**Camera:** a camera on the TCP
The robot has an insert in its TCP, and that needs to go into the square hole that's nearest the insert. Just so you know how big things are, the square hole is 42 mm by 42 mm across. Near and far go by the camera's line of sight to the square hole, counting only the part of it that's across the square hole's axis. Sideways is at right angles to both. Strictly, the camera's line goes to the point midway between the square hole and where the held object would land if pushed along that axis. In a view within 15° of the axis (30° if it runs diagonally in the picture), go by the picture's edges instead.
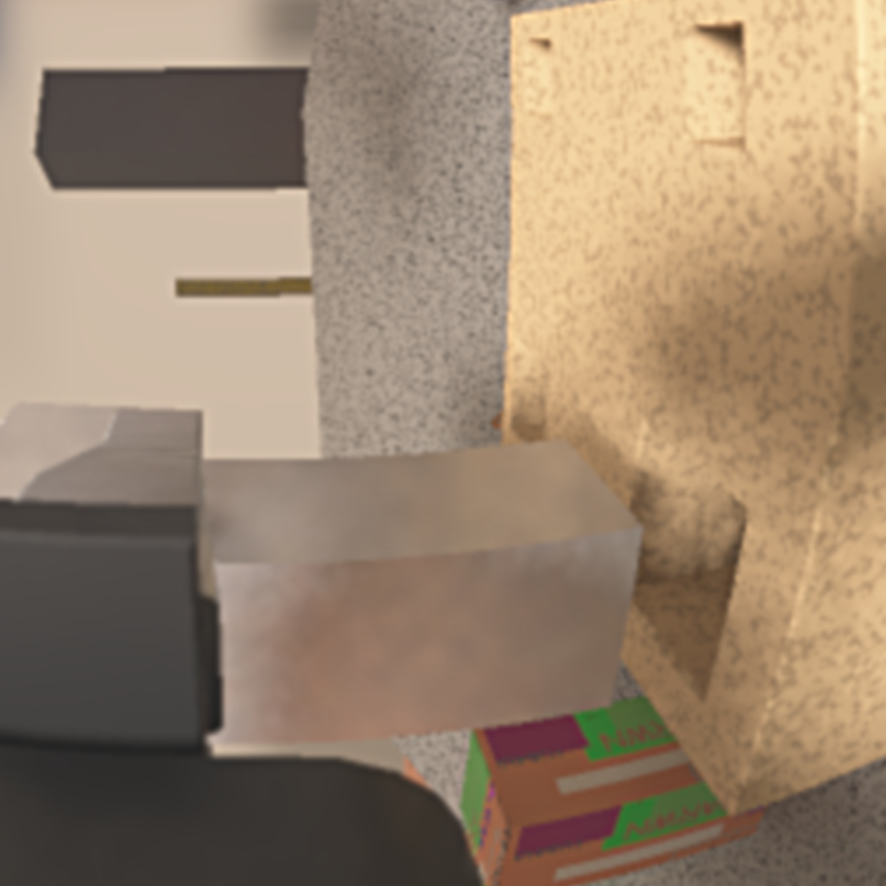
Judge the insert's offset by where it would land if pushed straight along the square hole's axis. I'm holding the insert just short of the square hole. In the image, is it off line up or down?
up
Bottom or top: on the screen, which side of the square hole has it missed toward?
top
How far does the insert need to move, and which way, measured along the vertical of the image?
1.4 mm toward the bottom
